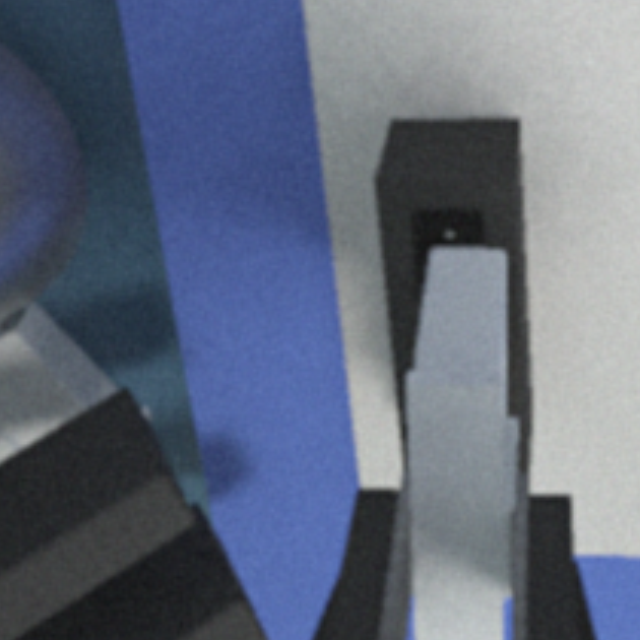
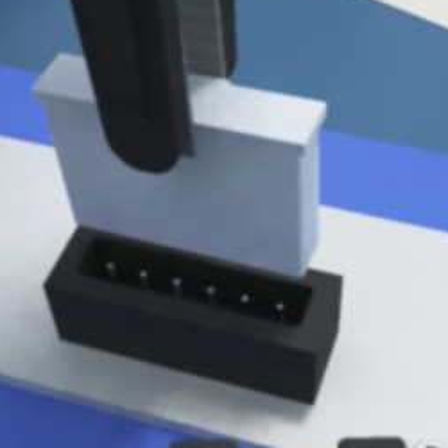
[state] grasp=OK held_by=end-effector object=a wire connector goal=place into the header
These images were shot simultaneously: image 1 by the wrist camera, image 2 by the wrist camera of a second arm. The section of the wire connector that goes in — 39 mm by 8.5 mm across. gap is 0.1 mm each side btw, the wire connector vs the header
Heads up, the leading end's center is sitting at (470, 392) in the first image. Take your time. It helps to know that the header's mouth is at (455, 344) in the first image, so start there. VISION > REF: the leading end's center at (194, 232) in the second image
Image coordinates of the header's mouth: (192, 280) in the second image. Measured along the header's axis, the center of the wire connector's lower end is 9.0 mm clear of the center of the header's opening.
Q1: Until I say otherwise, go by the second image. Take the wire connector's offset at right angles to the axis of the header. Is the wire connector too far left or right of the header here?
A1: right

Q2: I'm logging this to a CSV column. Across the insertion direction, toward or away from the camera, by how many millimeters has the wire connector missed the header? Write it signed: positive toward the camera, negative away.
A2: -2.2

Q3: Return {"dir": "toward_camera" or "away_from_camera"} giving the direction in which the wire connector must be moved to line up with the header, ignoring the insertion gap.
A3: {"dir": "toward_camera"}

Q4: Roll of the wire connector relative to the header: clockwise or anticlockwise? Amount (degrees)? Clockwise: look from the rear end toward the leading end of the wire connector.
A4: 2 deg clockwise

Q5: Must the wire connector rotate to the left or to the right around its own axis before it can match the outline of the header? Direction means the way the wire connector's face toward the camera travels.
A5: right

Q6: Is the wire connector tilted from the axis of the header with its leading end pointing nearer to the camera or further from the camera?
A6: nearer

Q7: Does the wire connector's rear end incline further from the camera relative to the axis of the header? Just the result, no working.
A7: yes

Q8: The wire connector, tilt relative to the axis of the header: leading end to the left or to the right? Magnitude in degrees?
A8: 1 deg right

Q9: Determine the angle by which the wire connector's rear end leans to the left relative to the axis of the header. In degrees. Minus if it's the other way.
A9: 1
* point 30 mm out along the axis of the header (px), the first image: (430, 521)
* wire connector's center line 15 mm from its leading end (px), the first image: (463, 476)
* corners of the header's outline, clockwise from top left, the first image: (408, 208), (482, 207), (498, 468), (431, 467)
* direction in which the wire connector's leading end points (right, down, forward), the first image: [0.08, -0.40, 0.91]
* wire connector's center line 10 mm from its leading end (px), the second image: (187, 185)
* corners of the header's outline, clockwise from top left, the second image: (94, 235), (315, 287), (300, 328), (73, 273)
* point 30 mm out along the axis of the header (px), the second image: (177, 143)
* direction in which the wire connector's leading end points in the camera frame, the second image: [0.05, 0.64, 0.77]
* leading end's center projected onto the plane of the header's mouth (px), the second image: (198, 269)
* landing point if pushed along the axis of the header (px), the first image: (475, 345)
